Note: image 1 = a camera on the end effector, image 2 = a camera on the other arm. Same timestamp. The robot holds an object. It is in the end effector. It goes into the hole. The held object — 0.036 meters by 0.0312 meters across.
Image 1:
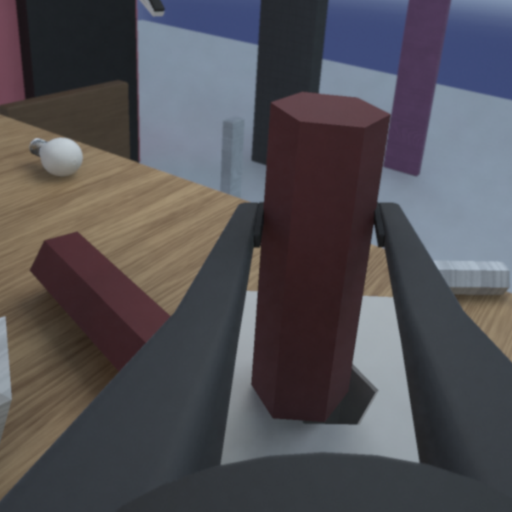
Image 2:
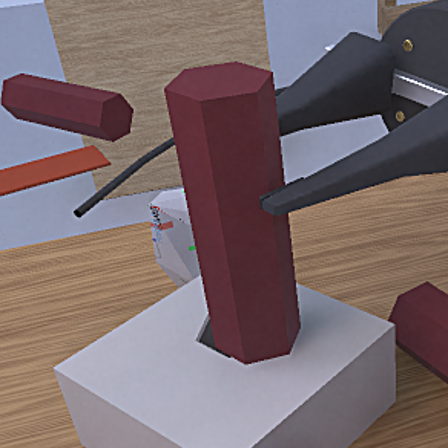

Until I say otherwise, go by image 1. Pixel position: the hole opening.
[327, 389]

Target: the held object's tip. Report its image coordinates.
[299, 387]

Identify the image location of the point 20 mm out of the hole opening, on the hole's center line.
[333, 345]

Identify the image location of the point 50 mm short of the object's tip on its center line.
[312, 272]

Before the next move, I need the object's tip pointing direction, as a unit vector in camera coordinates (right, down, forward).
[-0.10, 0.91, 0.39]

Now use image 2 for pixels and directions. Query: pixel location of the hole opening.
[240, 328]

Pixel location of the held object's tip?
[258, 337]

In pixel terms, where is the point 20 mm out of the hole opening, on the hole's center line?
[234, 289]

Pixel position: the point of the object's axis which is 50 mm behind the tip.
[242, 231]

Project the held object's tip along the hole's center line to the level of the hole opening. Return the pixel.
[258, 337]

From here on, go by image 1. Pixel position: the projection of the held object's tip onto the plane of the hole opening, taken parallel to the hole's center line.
[299, 388]

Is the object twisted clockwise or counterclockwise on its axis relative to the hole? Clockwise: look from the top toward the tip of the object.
Clockwise

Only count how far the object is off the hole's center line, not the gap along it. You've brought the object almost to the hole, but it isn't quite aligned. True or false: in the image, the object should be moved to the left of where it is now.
False

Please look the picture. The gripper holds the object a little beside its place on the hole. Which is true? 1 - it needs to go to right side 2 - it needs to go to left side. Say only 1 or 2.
1

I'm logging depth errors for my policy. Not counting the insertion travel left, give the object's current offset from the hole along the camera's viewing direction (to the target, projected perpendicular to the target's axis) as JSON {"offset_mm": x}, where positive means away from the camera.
{"offset_mm": -1.4}

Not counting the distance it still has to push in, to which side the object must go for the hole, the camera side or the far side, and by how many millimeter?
To the far side, 1.4 mm.
